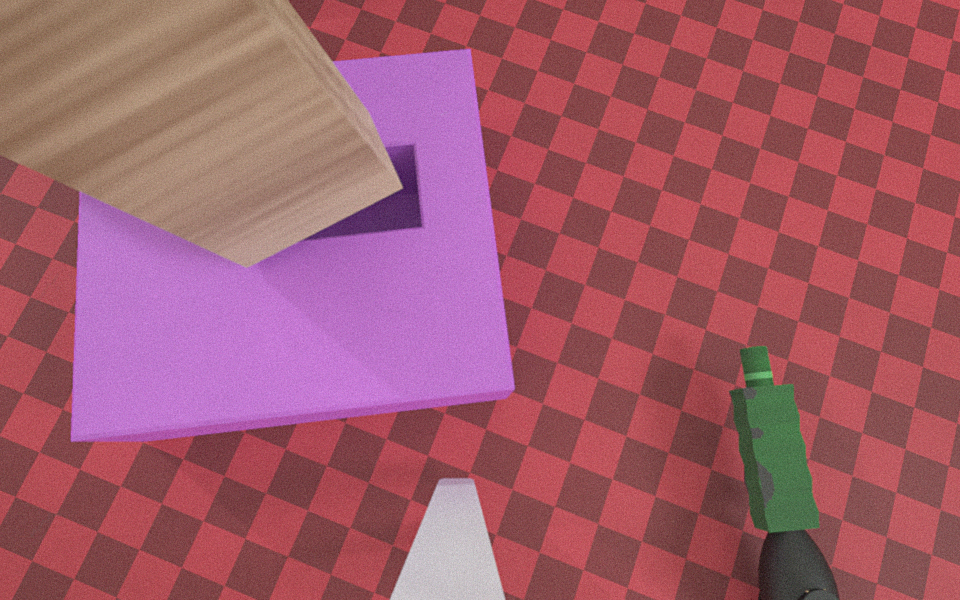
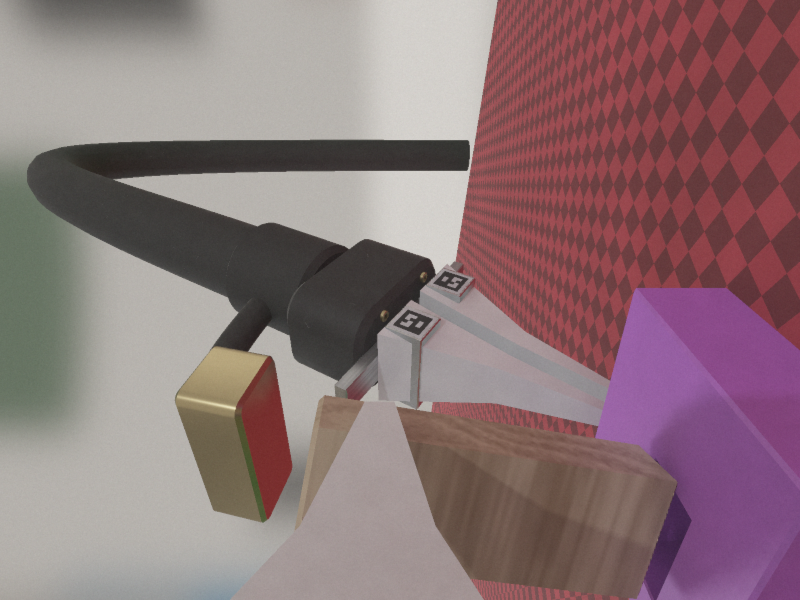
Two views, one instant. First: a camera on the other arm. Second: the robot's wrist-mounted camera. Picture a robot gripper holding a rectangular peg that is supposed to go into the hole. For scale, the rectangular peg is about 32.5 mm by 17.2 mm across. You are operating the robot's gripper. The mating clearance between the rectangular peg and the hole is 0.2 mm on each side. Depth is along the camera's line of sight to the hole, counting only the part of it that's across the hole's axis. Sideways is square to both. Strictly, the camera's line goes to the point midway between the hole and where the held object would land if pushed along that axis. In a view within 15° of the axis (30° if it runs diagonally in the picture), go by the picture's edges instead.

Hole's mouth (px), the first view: (333, 192)
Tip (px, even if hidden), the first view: (311, 191)
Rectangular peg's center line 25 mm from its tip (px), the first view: (233, 127)
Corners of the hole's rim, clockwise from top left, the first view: (246, 159), (413, 142), (421, 226), (249, 244)
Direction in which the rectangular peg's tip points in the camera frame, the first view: [0.19, 0.21, 0.96]
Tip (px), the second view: (641, 519)
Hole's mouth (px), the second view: (654, 531)
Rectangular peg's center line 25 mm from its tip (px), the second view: (549, 506)
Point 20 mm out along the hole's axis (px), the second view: (577, 531)
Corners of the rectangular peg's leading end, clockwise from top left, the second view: (643, 452), (677, 484), (639, 591), (611, 549)
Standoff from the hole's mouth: 3.6 mm
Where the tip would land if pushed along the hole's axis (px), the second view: (656, 519)
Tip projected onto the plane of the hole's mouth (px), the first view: (316, 199)
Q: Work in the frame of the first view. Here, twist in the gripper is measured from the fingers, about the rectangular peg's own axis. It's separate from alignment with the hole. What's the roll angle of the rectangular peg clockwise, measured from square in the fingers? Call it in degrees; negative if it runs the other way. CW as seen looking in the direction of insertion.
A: -5.0
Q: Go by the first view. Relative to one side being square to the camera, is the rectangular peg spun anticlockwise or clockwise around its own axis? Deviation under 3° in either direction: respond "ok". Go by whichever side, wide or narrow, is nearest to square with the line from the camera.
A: Clockwise
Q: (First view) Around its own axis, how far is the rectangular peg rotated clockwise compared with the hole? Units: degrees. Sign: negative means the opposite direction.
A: -17.4
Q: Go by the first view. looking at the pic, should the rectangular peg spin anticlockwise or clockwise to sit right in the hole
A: clockwise
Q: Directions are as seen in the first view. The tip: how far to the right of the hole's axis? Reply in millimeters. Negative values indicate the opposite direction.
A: -3.5
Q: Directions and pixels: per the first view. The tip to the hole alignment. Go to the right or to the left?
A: Right
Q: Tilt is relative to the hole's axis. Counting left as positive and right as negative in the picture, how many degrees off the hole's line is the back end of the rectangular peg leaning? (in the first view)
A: 10.8°
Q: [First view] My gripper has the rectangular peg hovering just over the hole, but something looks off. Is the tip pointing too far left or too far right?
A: Too far right.
